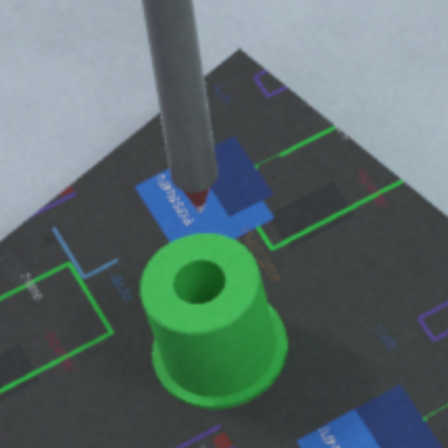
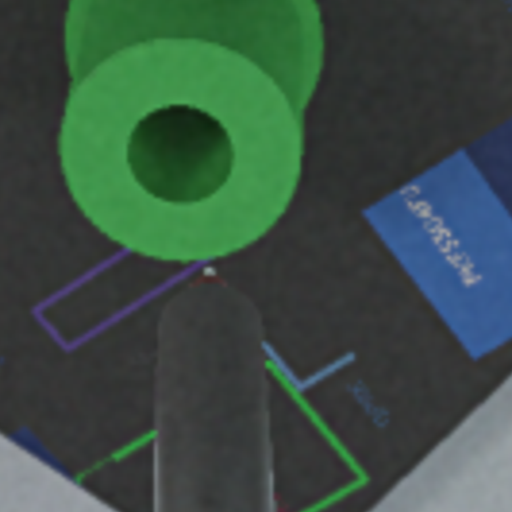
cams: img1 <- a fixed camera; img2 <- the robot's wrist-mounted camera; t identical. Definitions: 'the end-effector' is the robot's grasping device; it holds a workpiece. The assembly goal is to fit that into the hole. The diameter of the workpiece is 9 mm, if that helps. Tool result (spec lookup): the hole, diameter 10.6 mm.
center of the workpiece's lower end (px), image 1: (200, 210)
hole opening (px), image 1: (199, 282)
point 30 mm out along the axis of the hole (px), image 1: (174, 201)
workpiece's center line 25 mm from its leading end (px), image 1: (187, 131)
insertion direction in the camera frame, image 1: [0.00, 0.56, 0.83]
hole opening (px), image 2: (180, 155)
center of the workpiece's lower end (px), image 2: (209, 272)
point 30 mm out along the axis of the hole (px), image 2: (161, 309)
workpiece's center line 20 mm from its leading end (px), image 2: (211, 376)
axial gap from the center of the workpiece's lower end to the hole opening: 0.0253 m
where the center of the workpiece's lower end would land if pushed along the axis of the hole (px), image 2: (220, 145)
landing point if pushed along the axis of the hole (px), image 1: (220, 278)
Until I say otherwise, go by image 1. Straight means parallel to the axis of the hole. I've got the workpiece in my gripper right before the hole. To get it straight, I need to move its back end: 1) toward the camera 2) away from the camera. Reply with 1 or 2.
1
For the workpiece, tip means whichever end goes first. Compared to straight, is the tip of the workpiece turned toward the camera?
Yes
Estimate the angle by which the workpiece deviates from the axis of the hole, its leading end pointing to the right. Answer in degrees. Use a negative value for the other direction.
-5
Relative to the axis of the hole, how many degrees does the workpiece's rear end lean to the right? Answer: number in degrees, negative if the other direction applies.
5
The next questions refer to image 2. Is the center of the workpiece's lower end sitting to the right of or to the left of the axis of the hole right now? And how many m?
0.0039 m right
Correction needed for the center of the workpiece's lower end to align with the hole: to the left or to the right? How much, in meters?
0.0039 m left
